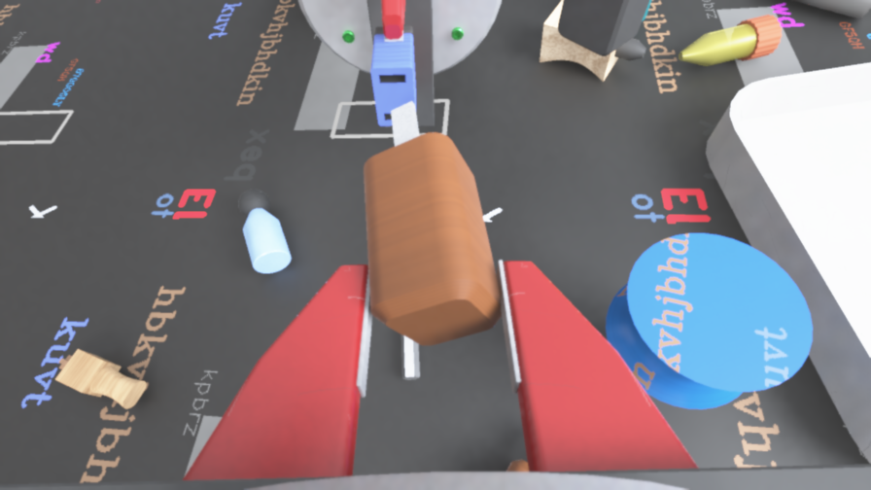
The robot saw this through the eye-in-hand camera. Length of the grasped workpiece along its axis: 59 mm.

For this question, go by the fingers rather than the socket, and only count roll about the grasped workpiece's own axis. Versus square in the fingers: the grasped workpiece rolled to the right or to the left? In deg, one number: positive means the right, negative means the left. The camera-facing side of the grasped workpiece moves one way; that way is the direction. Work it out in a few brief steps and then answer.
Across its leading end, its midline runs from x=403, y=127 to x=423, y=118
Square in the fingers, that would run from x=402, y=123 to x=425, y=121
So it's rolled about 24° to the left
So: -24
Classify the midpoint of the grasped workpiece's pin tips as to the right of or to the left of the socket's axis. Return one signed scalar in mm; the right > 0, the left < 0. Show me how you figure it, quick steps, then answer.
Leading end at x=413, y=122, socket at x=394, y=98
Gap along the axis ≈ 11.6 mm
Pushed straight in, it lands at x=413, y=97
Its miss has a component of 19.1 px to the right
Scale that way ≈ 3.45 px/mm
Offset = 19.1 / 3.45 = 5.5 mm
So: 5.5
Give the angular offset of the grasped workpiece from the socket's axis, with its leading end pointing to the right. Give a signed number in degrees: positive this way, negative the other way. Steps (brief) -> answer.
Leading end at x=413, y=122
50 mm back along its center line: x=436, y=284
If it were straight, that would be at x=413, y=277
The difference has a component of 24.3 px to the right
At about 4.73 px/mm, that's 24.3 / 4.73 = 5.1 mm
Its tail end leans asin(5.1 / 50) = 6° that way, so its leading end points to the left
So: -6
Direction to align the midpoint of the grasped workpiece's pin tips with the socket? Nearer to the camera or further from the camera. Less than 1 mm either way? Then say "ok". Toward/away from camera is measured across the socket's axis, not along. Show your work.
Leading end at x=413, y=122, socket at x=394, y=98
Gap along the axis ≈ 11.6 mm
Pushed straight in, it lands at x=413, y=97
Its miss has a component of 2.2 px nearer to the camera
Scale that way ≈ 2.96 px/mm
Offset = 2.2 / 2.96 = 0.7 mm
So: ok
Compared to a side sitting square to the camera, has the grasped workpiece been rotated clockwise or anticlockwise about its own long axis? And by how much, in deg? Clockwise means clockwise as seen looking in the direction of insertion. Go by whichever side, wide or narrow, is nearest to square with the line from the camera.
anticlockwise, 21°
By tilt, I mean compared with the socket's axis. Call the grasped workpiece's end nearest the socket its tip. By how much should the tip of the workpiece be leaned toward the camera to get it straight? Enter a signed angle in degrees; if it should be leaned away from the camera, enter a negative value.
-4°
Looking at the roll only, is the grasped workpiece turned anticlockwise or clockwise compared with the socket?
anticlockwise
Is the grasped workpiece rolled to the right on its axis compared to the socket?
no
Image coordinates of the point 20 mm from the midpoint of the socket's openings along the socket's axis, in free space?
x=392, y=144
